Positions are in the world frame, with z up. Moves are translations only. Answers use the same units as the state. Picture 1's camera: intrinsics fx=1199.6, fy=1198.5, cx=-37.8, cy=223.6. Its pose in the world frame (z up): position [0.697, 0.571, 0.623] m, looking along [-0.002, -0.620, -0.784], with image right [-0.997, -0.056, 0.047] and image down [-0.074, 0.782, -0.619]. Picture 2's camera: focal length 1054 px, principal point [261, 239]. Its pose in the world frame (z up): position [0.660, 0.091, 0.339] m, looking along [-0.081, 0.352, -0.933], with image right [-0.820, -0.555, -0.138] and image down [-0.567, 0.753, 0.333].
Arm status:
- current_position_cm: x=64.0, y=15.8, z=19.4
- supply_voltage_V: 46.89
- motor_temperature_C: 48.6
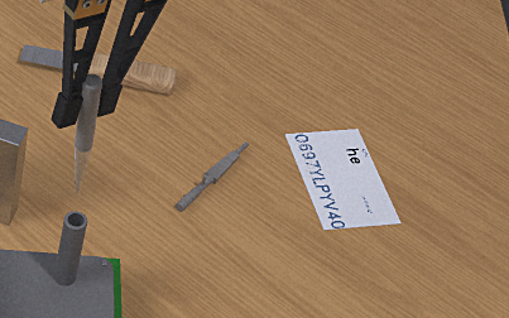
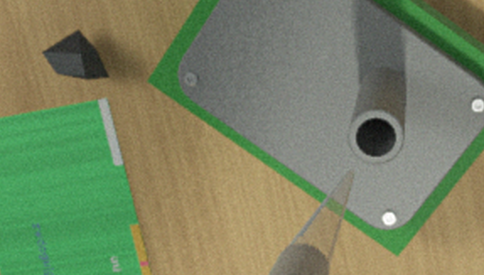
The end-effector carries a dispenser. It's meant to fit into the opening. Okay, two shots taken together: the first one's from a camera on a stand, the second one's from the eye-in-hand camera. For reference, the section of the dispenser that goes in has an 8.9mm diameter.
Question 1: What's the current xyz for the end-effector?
x=64.0, y=15.8, z=19.4
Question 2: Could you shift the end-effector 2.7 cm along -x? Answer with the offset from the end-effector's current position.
x=-2.7, y=0.0, z=0.0
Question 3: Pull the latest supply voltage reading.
46.89 V
